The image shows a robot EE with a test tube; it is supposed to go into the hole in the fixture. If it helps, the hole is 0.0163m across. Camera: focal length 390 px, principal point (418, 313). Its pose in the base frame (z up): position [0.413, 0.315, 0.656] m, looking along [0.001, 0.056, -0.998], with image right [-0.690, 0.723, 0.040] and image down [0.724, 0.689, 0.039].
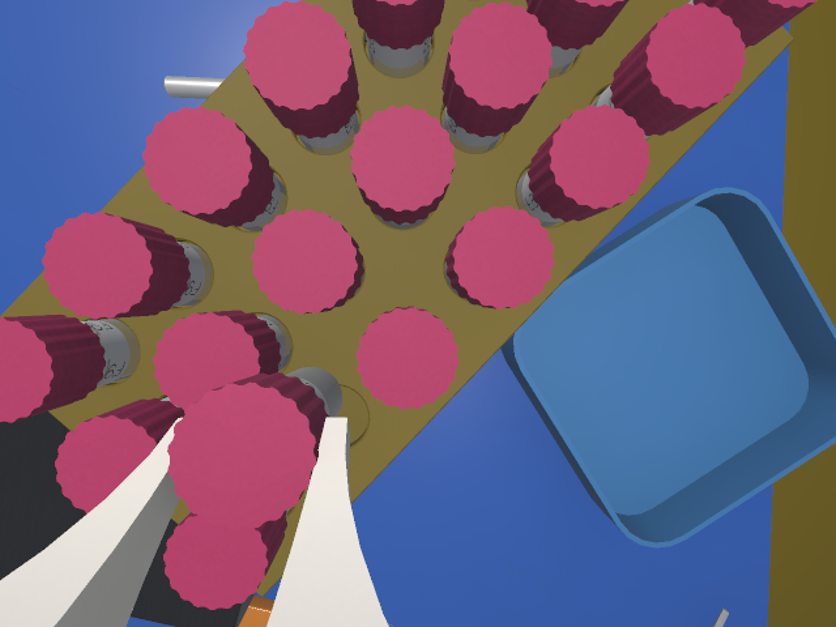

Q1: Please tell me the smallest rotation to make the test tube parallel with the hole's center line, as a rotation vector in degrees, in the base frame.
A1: [-2, 5, 0]
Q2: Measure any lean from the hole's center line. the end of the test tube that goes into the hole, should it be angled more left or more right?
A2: right
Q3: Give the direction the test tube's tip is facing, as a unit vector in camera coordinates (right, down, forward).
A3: [-0.07, 0.04, 1.00]
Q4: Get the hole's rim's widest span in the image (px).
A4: 67
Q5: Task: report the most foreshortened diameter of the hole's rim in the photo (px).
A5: 65
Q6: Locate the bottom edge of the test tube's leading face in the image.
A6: (311, 426)
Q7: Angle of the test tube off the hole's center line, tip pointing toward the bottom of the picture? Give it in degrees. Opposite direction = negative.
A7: 5
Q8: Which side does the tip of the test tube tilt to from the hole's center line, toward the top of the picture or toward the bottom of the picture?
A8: Down
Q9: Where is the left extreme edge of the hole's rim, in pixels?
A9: (301, 419)
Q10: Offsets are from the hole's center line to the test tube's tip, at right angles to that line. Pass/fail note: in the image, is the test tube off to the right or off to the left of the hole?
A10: Off to the left
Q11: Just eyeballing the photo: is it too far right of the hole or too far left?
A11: It's too far left.
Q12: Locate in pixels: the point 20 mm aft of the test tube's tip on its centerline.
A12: (289, 416)
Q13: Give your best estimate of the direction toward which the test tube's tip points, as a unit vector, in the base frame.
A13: [0.08, 0.04, -1.00]
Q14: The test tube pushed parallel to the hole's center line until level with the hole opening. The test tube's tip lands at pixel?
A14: (312, 396)
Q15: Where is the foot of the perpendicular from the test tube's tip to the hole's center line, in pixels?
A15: (333, 420)
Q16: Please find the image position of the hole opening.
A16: (334, 418)
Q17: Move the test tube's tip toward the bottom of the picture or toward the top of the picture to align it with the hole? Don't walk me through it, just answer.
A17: Down
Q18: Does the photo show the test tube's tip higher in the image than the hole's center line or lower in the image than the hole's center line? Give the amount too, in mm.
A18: 5.6 mm higher
